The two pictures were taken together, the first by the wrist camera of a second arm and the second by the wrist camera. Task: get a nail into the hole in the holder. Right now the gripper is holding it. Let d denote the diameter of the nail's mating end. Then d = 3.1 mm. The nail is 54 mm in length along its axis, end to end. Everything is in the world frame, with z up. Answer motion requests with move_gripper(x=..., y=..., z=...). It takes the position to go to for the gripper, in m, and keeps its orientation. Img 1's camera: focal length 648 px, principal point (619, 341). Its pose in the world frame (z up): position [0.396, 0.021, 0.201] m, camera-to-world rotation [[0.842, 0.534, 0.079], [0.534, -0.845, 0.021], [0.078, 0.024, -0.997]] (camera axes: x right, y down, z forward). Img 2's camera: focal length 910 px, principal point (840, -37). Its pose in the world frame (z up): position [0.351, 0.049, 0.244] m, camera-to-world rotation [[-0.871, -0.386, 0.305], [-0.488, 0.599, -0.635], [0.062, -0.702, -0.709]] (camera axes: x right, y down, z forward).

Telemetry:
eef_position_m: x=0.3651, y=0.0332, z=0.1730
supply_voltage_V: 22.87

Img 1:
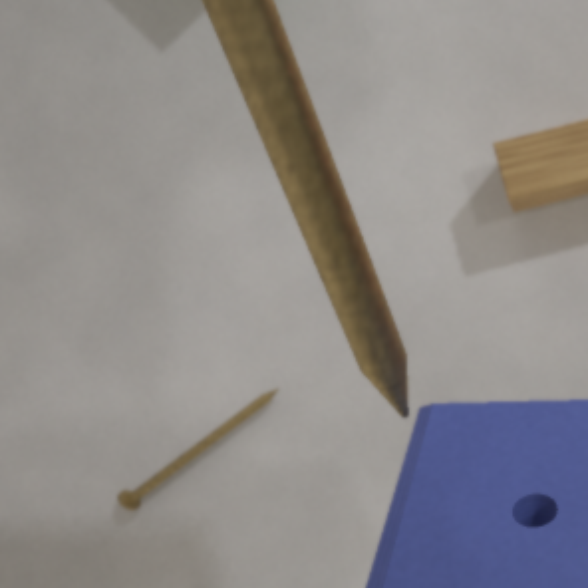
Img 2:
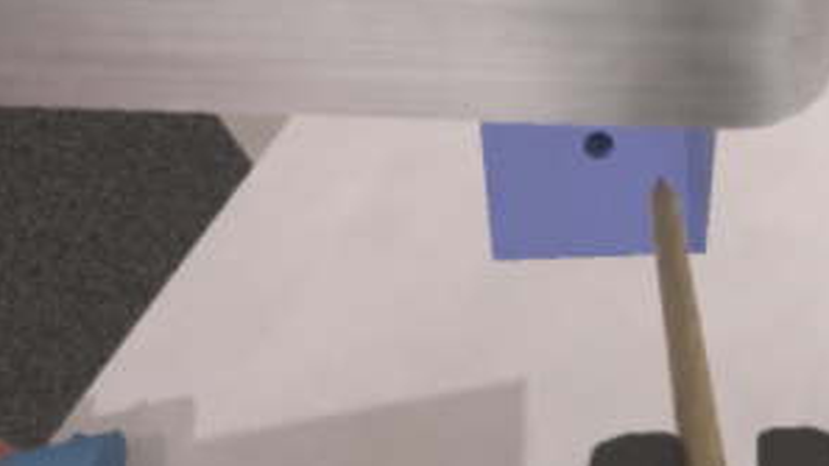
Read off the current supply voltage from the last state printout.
22.87 V
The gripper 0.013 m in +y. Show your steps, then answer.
Now at x=0.3651, y=0.0332, z=0.1730
Move by x=0.0000, y=0.0130, z=0.0000
x: 0.3651 + 0.0000 = 0.3651
y: 0.0332 + 0.0130 = 0.0462
z: 0.1730 + 0.0000 = 0.1730
So: move_gripper(x=0.3651, y=0.0462, z=0.1730)
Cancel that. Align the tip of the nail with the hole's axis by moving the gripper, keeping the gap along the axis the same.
move_gripper(x=0.3718, y=0.0383, z=0.1720)
